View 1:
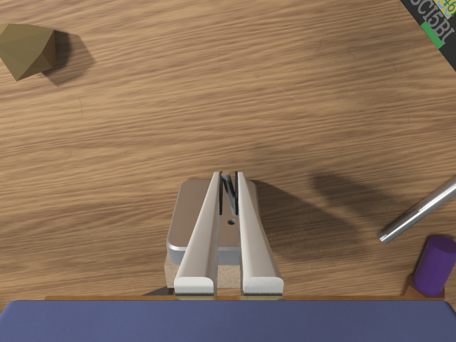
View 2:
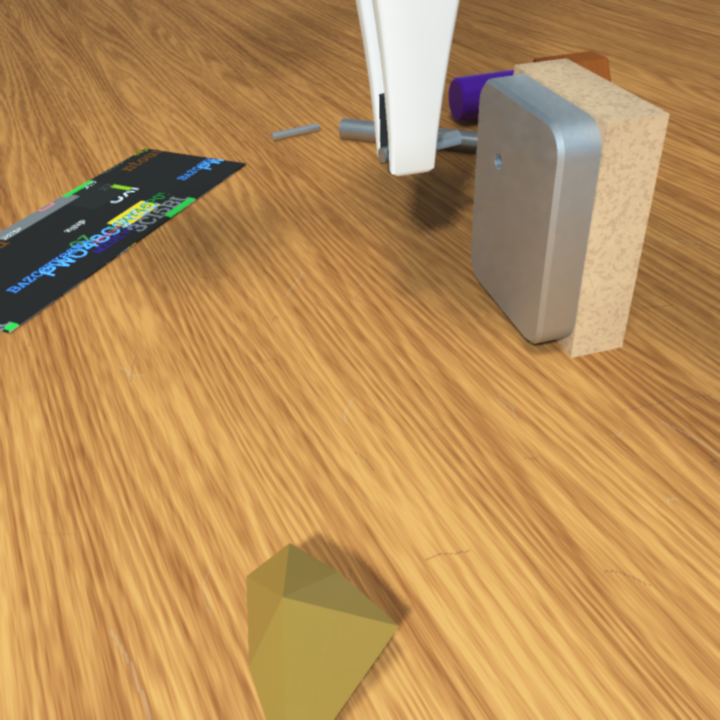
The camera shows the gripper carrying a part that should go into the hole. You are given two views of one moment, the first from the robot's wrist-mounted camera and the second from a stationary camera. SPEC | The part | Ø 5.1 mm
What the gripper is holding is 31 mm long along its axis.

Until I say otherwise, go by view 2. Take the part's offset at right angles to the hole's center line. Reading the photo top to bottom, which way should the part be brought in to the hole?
Toward the bottom
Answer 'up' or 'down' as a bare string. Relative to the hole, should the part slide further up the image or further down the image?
down
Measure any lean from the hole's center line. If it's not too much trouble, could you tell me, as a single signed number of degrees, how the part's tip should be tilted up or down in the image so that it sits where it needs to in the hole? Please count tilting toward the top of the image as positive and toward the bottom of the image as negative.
-5°
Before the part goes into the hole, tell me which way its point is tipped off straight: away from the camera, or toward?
Away
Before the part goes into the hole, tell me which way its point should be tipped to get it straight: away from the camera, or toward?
Toward
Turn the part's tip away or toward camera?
toward
